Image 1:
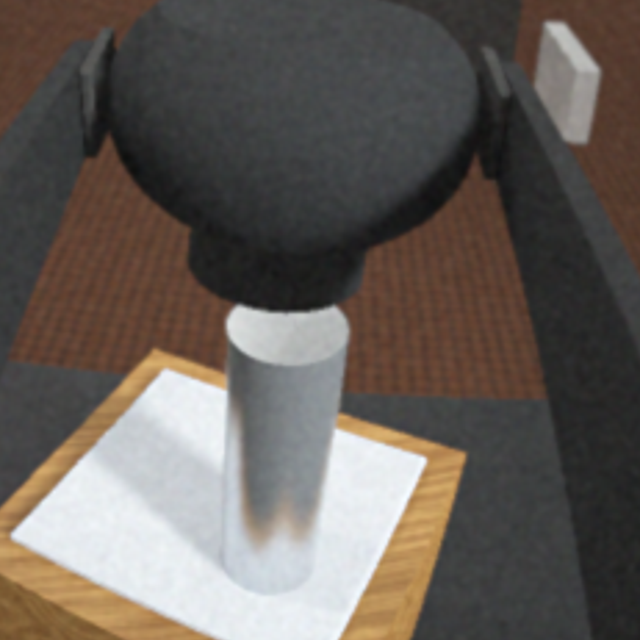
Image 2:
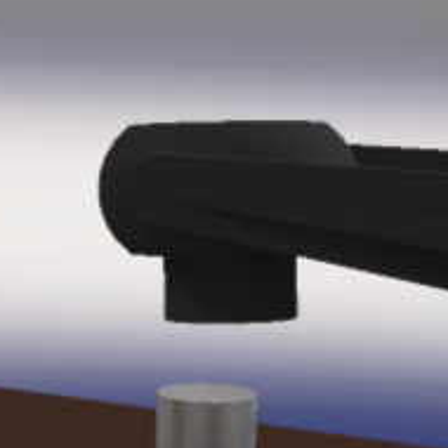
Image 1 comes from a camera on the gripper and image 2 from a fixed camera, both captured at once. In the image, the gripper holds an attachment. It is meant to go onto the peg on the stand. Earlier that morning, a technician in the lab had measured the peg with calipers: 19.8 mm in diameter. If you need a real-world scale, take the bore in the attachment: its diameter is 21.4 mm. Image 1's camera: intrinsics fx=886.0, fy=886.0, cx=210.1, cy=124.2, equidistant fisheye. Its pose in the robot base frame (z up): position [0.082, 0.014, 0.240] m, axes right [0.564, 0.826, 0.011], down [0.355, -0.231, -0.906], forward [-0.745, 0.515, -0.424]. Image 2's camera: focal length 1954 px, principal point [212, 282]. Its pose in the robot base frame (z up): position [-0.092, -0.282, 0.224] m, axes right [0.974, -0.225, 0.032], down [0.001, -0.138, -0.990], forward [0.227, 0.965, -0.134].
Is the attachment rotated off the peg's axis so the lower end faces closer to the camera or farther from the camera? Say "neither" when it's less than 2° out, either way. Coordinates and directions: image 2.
closer
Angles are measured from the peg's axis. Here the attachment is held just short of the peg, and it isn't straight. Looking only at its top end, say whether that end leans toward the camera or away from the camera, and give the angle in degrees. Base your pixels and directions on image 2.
Away from the camera, 5°
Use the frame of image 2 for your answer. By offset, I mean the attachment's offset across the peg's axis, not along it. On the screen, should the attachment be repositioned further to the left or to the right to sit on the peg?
It should be repositioned further to the left.
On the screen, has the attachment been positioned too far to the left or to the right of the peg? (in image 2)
It has been positioned too far to the right.
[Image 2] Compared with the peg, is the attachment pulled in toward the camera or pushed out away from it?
Pulled in
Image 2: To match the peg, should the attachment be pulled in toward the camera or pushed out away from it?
Pushed out
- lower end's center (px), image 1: [275, 266]
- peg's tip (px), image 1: [288, 326]
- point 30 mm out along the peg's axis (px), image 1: [299, 162]
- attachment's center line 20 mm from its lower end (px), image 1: [290, 141]
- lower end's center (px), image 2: [231, 319]
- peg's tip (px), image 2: [207, 392]
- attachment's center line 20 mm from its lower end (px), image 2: [229, 216]
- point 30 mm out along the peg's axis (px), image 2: [212, 242]
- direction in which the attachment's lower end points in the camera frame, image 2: [0.02, 1.00, 0.05]
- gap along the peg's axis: 16 mm
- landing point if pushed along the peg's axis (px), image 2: [228, 398]
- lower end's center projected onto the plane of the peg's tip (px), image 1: [270, 348]
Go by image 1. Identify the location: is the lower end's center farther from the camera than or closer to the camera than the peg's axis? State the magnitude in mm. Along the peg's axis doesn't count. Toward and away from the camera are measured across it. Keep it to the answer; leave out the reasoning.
6 mm closer
